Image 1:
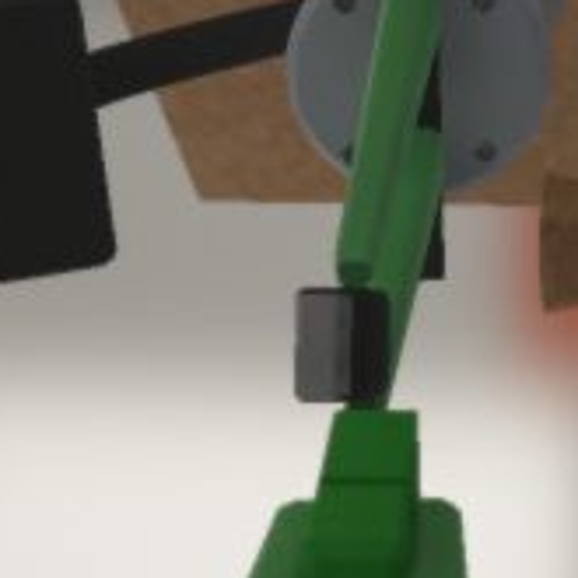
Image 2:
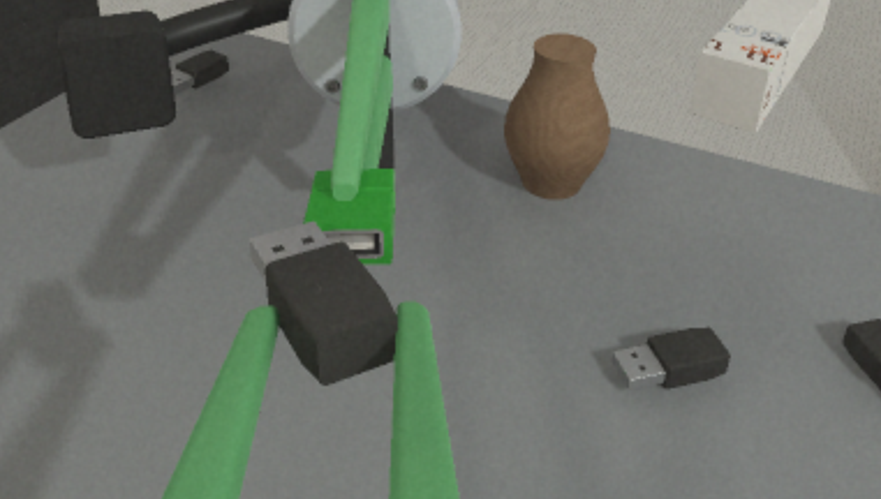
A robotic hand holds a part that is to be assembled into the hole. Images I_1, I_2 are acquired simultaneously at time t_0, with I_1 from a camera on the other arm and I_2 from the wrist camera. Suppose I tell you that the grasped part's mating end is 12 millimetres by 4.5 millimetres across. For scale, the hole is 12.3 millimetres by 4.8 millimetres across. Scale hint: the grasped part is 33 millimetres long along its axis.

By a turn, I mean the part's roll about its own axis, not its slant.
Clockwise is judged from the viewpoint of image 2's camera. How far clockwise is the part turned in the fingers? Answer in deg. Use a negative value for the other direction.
1
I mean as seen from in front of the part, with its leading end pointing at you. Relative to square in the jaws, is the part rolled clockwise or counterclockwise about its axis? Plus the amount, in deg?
counterclockwise, 1°
